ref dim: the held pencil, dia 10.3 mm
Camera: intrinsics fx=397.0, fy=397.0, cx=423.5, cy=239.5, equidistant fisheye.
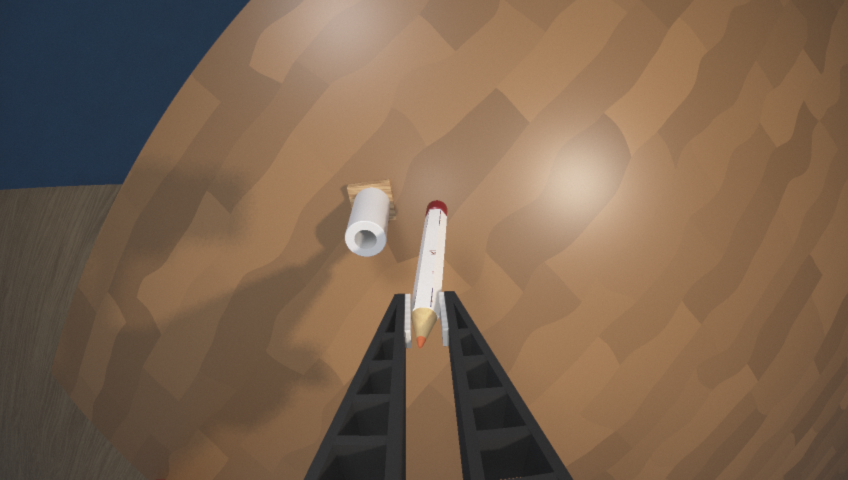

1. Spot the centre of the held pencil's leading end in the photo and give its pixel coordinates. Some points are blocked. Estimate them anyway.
[437, 208]

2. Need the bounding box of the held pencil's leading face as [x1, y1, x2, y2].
[428, 201, 445, 215]

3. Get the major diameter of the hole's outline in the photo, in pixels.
23 px

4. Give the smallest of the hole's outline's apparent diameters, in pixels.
19 px

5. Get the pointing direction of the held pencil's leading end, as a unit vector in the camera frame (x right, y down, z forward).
[0.08, -0.53, 0.85]

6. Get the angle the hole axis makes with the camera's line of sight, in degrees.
32.0 deg

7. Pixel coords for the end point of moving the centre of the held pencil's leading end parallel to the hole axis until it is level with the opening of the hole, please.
[437, 208]

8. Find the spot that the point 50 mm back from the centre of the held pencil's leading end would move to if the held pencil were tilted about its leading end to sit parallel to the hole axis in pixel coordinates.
[444, 267]

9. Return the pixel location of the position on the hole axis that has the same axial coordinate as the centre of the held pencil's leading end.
[365, 240]

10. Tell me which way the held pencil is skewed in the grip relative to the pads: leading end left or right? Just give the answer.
Right

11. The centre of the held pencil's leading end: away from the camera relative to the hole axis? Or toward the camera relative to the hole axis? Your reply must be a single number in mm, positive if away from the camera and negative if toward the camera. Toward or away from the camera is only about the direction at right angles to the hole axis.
-20.0

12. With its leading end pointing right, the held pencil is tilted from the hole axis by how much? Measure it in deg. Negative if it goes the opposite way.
6.6

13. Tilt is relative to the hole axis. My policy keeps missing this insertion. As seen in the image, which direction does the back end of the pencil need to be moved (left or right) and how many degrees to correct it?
Right, 6.6 degrees

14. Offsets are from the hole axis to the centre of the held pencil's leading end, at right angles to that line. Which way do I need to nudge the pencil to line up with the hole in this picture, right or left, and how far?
Left, 35.8 mm

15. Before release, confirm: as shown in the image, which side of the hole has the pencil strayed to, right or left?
Right

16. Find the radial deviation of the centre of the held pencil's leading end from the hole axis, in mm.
41.0 mm
